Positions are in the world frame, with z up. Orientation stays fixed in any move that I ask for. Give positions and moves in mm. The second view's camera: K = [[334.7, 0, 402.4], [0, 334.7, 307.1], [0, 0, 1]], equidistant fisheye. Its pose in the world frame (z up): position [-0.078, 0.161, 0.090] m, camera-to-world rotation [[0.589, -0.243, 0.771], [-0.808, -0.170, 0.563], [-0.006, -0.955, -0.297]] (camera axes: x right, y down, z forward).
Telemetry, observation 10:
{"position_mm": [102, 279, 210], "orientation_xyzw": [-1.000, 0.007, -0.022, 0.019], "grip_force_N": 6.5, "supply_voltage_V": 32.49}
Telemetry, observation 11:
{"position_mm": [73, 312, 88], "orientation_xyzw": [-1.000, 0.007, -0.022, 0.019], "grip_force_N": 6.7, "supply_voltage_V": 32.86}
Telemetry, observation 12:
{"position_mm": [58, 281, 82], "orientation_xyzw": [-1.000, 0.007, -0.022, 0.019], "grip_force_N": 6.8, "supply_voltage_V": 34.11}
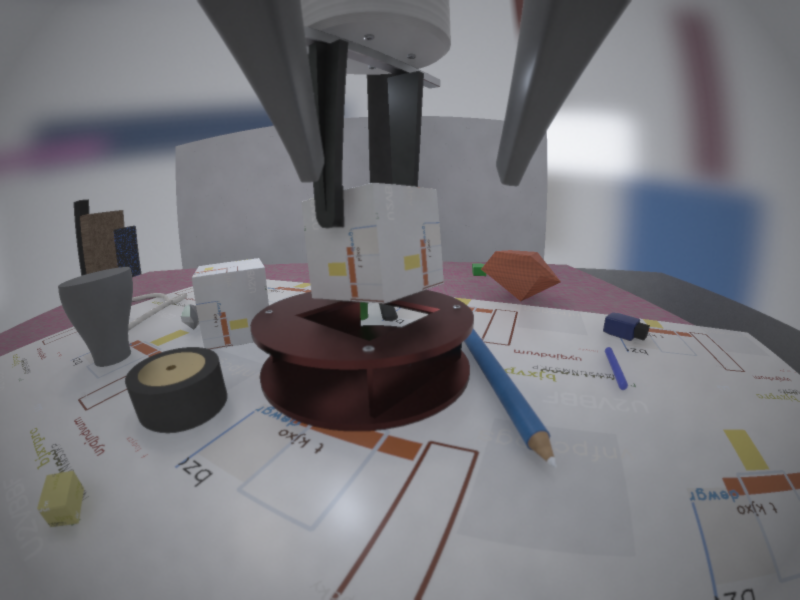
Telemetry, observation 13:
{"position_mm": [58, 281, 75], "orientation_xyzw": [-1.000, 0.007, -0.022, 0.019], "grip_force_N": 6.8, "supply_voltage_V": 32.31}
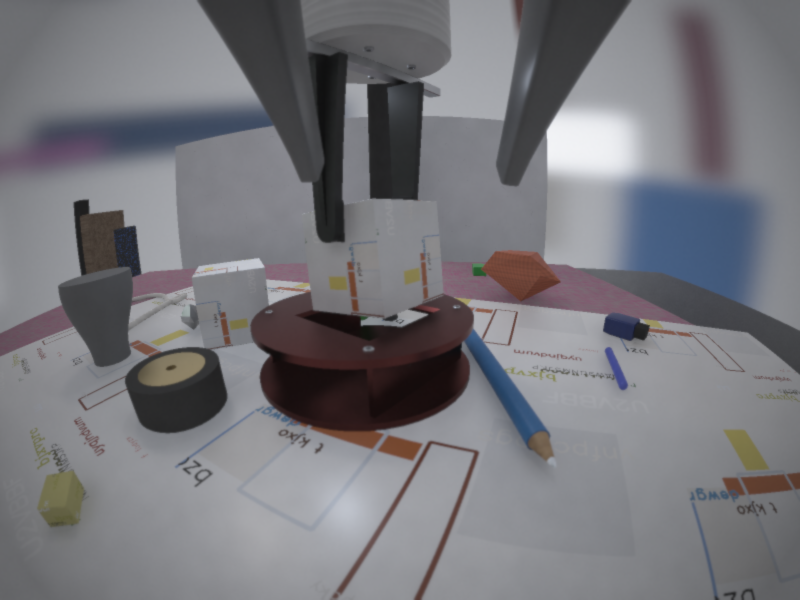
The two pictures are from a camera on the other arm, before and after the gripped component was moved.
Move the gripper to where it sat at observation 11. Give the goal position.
[73, 312, 88]
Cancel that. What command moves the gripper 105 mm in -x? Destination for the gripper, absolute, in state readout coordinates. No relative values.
[-47, 281, 75]
